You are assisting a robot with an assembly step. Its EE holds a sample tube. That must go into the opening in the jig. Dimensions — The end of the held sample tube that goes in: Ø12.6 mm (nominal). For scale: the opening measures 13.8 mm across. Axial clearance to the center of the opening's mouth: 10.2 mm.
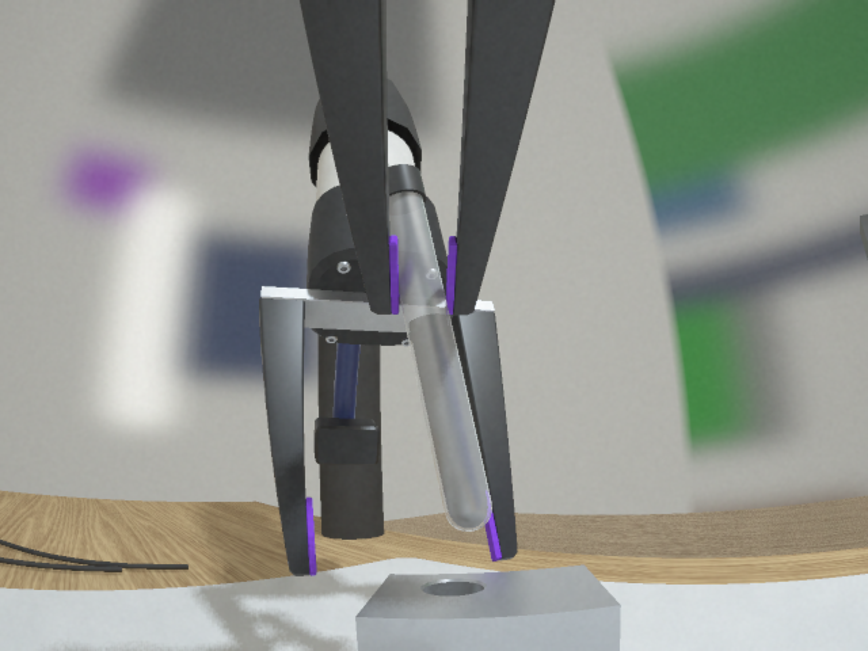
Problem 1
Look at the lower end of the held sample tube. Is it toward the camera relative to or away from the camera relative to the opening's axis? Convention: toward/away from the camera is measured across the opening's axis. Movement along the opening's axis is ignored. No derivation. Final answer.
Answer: Away
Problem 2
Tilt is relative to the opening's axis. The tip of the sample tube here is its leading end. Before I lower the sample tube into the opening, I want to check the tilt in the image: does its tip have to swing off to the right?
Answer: No
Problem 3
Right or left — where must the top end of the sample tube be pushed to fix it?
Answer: It must be pushed to the right.
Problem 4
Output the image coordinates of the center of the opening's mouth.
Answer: [453, 586]
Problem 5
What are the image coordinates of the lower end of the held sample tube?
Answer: [473, 530]
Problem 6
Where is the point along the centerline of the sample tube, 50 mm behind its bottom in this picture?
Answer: [433, 349]
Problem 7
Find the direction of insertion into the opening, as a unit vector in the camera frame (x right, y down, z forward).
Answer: [0.04, 0.97, -0.26]
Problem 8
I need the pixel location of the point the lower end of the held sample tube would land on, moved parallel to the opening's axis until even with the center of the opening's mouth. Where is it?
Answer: [474, 567]
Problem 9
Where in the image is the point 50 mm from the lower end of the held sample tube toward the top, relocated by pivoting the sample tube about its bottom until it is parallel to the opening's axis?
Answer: [464, 345]
